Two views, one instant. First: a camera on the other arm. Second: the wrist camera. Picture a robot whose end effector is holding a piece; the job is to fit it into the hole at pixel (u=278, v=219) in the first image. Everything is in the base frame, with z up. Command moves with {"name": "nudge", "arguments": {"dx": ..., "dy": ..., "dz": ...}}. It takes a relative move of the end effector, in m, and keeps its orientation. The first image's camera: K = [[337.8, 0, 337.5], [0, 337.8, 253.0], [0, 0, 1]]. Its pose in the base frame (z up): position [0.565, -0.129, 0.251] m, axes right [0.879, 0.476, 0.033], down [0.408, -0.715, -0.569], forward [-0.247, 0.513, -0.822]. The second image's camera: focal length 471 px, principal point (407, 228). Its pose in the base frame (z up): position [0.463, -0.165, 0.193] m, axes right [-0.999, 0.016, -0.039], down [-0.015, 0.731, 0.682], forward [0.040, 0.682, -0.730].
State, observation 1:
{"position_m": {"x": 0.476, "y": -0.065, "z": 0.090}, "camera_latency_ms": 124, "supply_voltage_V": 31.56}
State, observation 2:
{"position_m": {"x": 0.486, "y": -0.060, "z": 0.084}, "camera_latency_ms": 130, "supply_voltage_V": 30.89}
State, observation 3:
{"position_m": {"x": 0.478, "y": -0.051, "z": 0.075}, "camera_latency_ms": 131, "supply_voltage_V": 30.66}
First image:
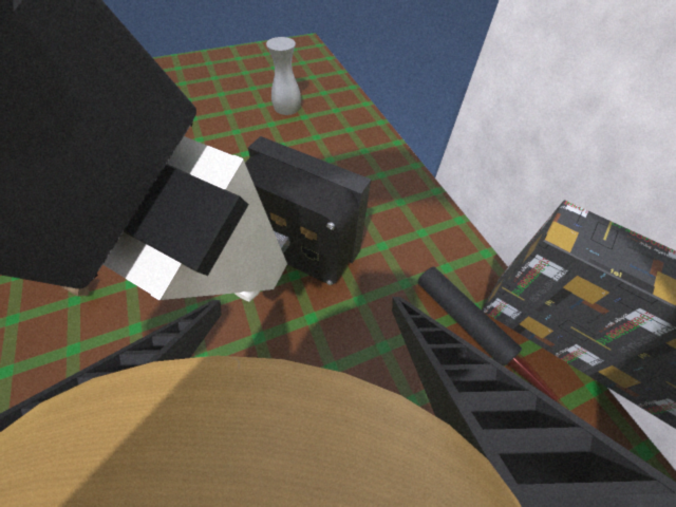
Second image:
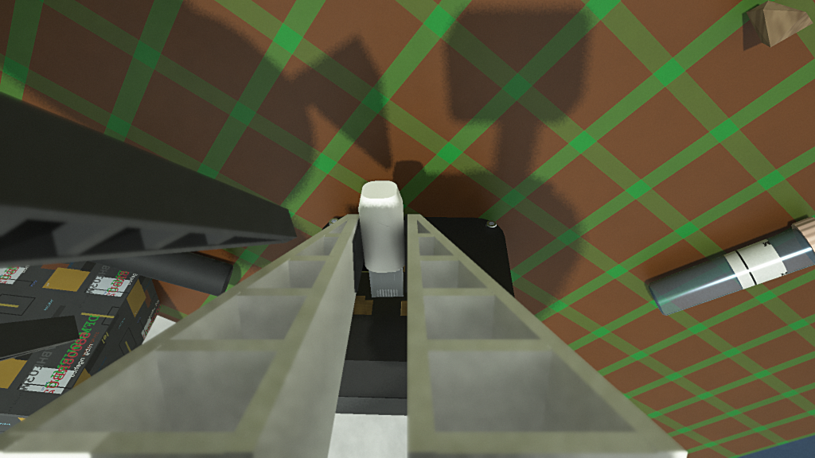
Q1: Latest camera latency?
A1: 131 ms
